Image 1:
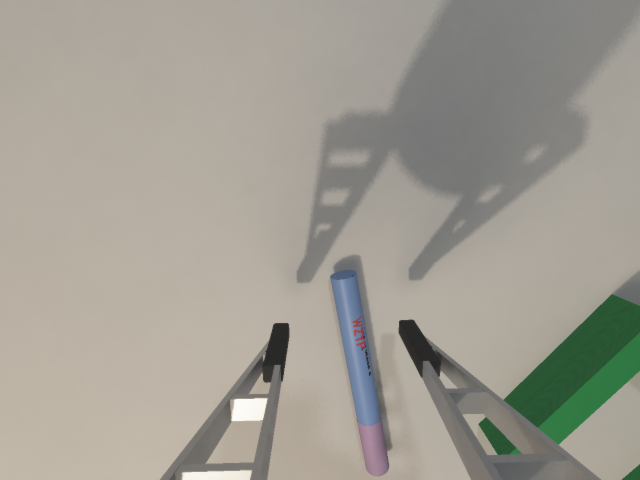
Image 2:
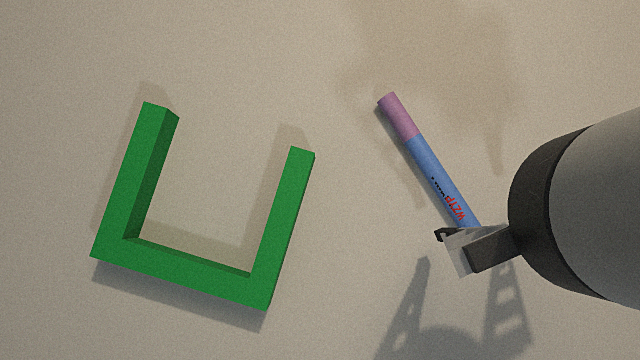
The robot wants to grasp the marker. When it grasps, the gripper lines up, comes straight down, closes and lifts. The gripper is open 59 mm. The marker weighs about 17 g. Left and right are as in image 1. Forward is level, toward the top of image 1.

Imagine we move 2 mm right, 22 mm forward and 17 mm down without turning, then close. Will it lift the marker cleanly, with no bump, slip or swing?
No

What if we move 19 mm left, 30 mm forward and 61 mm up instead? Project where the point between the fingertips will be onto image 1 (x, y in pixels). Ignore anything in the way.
(304, 332)
